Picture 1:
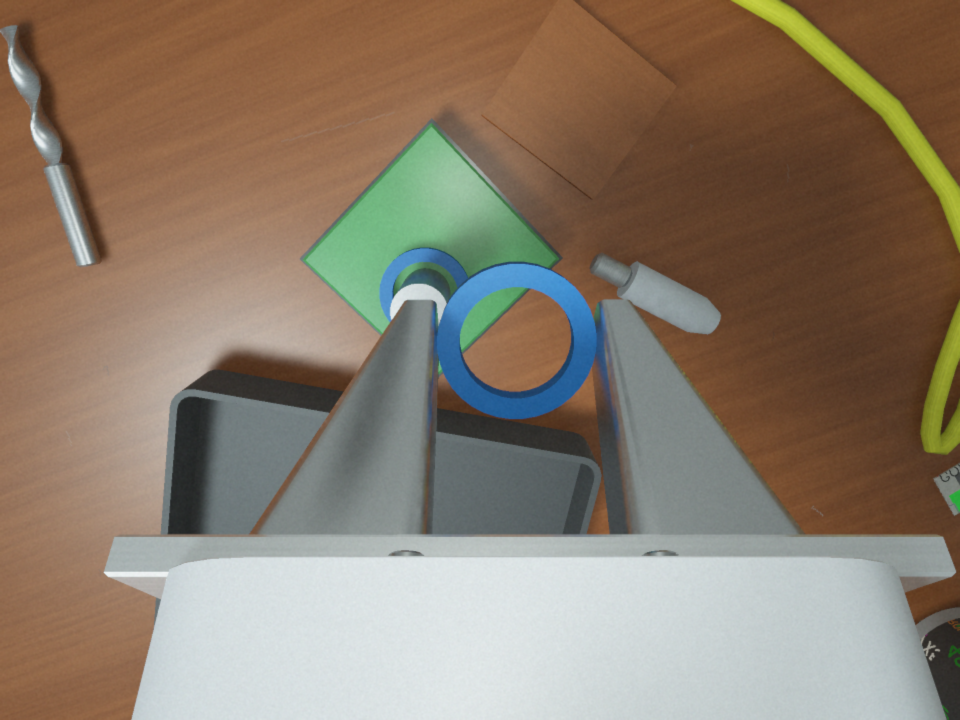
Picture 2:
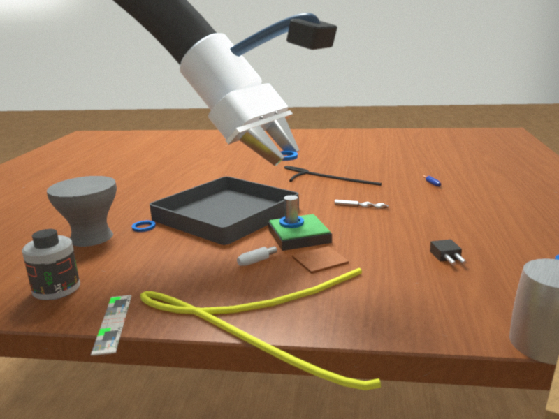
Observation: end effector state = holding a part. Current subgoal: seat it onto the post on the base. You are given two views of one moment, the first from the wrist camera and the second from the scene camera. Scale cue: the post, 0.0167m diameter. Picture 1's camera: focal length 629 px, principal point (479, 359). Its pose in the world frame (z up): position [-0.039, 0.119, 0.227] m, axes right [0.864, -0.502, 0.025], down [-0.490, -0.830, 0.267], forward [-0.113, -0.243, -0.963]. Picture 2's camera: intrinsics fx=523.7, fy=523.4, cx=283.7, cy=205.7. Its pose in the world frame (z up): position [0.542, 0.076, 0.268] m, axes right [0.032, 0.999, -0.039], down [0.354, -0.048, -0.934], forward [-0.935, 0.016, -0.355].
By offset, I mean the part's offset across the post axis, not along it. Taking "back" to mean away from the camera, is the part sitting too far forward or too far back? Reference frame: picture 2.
too far forward

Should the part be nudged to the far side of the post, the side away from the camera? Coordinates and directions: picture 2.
Yes

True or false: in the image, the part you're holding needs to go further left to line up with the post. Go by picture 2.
False

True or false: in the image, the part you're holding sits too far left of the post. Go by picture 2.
True

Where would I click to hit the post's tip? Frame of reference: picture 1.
(419, 312)

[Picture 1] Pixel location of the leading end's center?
(515, 338)

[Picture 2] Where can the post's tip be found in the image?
(290, 197)

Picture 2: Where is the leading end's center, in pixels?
(284, 157)

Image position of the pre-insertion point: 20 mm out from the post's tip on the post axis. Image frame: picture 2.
(290, 182)

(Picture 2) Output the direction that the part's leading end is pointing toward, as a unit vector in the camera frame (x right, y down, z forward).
[0.03, 0.94, 0.33]

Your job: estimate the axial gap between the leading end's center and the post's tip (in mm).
57.9

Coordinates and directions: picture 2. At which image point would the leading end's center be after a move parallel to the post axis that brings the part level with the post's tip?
(286, 204)

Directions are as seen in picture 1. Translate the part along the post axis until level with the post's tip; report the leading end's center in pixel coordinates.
(499, 291)

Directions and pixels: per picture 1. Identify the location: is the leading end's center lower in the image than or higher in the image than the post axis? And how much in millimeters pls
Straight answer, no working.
6.1 mm higher

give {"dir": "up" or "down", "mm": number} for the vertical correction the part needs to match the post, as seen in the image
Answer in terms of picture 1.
{"dir": "down", "mm": 6.1}
